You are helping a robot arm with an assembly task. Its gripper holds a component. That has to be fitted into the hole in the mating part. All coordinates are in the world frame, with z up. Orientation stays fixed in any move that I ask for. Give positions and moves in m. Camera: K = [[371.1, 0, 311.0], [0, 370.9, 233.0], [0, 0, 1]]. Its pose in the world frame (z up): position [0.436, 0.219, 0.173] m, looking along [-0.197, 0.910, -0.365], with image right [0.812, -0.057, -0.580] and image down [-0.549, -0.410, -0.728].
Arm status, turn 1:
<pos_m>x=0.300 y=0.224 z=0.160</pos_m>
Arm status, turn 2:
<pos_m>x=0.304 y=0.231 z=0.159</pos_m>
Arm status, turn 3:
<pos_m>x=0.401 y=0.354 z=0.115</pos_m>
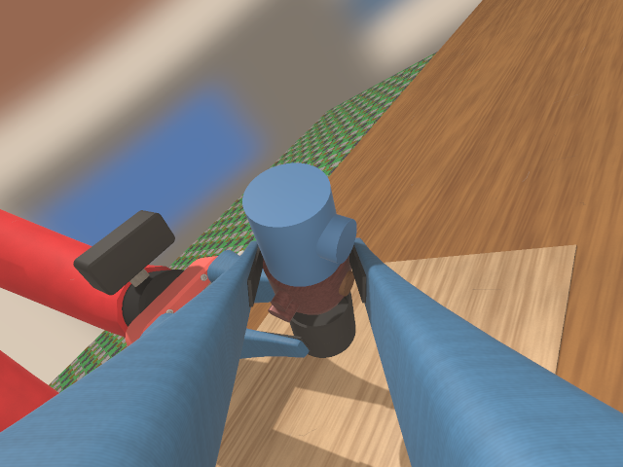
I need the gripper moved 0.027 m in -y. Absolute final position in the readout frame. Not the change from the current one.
x=0.401 y=0.327 z=0.115
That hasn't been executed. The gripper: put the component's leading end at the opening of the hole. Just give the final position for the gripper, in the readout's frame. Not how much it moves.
x=0.399 y=0.353 z=0.111
